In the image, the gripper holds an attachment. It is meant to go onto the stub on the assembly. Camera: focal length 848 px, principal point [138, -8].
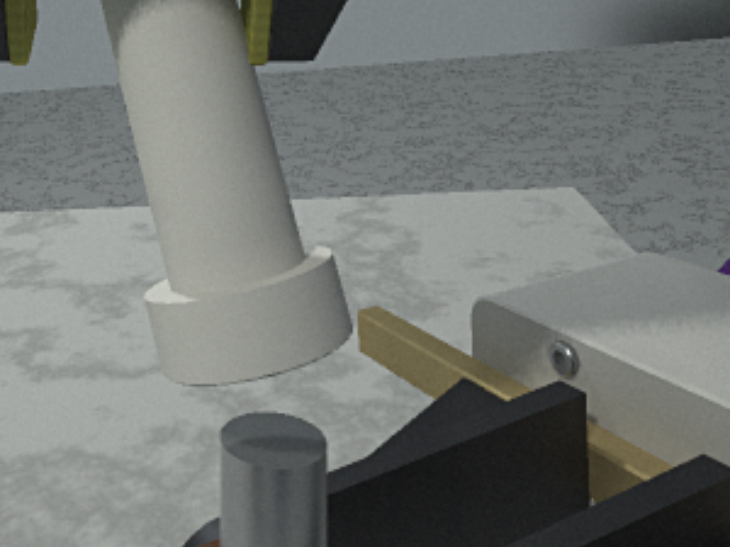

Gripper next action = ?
Swing the attachment's rear end 15 deg right and 8 deg closer to the camera, pivoting on its leading end. Move the attachment 1.7 mm right and 3.6 mm farther from the camera. Then guide it straight on.
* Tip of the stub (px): [273, 438]
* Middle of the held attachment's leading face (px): [257, 349]
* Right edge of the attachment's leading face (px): [353, 328]
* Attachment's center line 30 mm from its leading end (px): [187, 74]
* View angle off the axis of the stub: 62 deg
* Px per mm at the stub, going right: 9.2
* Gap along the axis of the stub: 11.4 mm
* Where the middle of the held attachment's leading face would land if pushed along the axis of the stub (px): [256, 455]
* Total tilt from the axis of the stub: 17 deg
